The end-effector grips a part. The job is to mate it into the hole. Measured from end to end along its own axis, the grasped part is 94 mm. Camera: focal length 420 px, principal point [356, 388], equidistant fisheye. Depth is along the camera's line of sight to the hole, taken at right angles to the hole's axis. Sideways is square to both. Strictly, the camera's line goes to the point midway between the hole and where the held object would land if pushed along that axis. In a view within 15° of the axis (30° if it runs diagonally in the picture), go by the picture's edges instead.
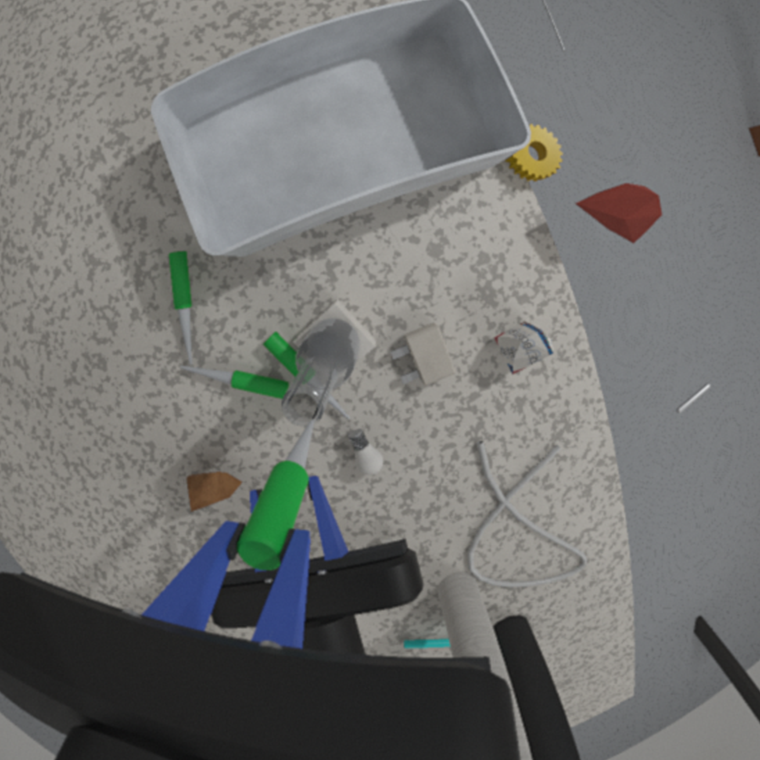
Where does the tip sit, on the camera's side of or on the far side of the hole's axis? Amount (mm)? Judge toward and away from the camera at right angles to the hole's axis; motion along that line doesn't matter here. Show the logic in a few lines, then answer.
Tip at [312, 421], hole at [302, 407]
Gap along the axis ≈ 3.9 mm
Pushed straight in, it lands at [313, 418]
Its miss has a component of 5.0 px away from the camera
Scale that way ≈ 1.73 px/mm
Offset = 5.0 / 1.73 = 2.9 mm
Answer: 2.9 mm to the far side

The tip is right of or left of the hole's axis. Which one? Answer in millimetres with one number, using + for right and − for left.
7.4
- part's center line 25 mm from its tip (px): [301, 447]
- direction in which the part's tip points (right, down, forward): [0.09, -0.38, 0.92]
